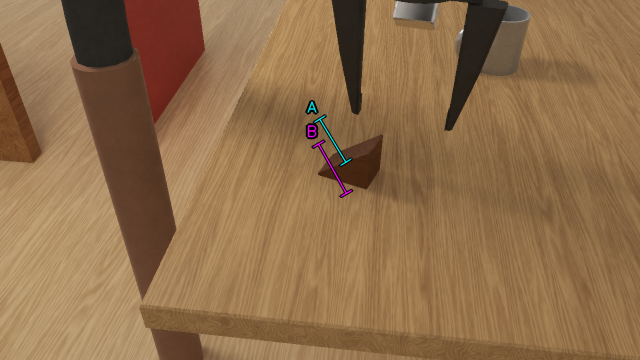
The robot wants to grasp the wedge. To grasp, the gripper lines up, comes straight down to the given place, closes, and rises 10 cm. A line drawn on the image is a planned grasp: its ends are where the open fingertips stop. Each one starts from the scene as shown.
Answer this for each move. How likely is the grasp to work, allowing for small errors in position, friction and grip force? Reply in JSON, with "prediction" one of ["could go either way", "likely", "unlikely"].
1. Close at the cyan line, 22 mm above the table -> {"prediction": "unlikely"}
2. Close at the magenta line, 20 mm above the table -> {"prediction": "unlikely"}
